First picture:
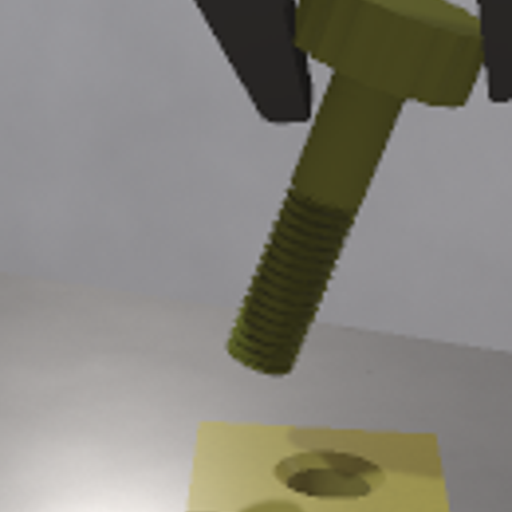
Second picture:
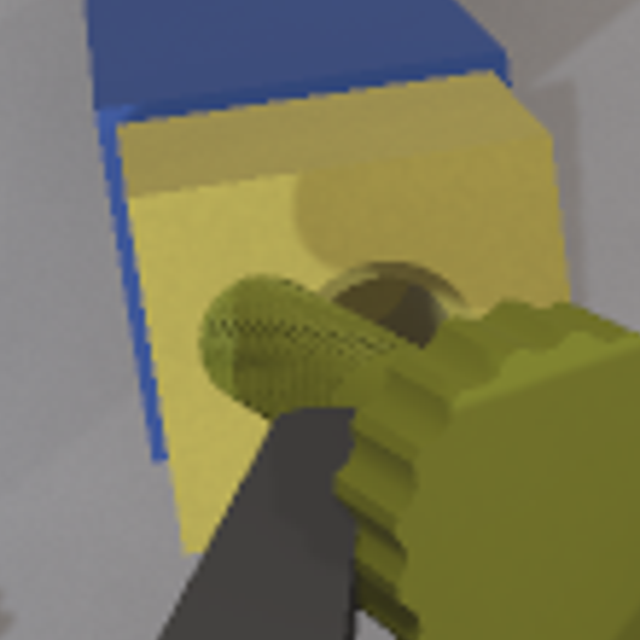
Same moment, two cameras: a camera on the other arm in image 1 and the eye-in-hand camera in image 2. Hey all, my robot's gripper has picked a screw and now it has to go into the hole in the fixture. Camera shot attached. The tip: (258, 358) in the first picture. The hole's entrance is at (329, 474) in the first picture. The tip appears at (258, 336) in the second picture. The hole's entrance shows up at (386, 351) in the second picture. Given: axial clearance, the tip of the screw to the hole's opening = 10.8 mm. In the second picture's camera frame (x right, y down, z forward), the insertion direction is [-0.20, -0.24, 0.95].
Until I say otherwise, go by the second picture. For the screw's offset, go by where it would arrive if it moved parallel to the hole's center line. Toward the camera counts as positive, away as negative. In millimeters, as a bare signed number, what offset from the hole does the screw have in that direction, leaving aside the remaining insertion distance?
6.9
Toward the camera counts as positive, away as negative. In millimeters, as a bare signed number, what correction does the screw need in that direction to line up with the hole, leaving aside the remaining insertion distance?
-6.9
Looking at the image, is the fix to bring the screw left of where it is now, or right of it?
The fix is to bring it right.
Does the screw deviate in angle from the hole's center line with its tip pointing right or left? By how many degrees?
17 degrees left
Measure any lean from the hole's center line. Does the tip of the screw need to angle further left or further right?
Further right
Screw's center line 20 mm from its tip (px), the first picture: (326, 190)
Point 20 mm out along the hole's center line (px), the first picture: (343, 298)
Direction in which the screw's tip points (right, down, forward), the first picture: [-0.33, 0.83, 0.44]
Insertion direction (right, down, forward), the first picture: [-0.04, 0.91, 0.42]
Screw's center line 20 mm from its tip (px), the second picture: (397, 419)
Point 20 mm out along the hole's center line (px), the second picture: (427, 441)
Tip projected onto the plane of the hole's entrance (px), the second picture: (246, 293)
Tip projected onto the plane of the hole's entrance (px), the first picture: (253, 449)
